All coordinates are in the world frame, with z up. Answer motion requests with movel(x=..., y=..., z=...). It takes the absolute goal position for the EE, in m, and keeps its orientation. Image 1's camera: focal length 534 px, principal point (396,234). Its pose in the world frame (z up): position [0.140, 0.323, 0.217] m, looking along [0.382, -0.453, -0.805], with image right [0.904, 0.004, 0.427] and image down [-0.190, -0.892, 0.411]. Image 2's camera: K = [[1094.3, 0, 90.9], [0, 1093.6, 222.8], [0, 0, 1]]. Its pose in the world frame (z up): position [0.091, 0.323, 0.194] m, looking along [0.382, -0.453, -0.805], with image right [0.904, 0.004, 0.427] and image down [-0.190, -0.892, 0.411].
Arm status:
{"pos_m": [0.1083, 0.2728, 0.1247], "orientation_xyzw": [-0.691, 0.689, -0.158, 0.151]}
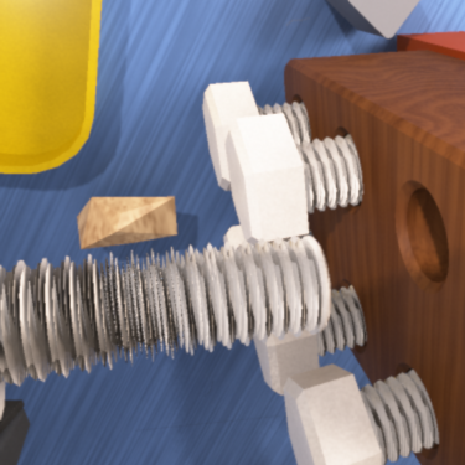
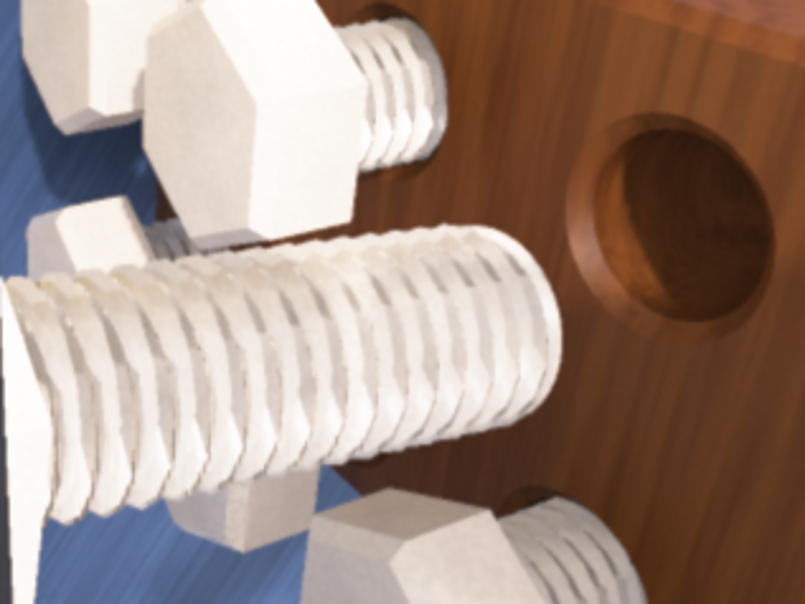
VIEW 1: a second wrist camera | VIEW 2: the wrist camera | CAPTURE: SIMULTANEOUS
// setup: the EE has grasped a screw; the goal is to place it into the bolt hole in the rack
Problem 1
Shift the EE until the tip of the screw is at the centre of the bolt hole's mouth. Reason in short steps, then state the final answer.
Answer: Now at [0.1083, 0.2728, 0.1247]
Move by [0.0236, 0.0048, -0.0007]
x: 0.1083 + 0.0236 = 0.1319
y: 0.2728 + 0.0048 = 0.2776
z: 0.1247 - 0.0007 = 0.1240
=> movel(x=0.1319, y=0.2776, z=0.1240)
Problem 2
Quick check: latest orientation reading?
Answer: [-0.691, 0.689, -0.158, 0.151]
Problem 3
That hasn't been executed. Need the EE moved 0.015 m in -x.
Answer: movel(x=0.0933, y=0.2728, z=0.1247)
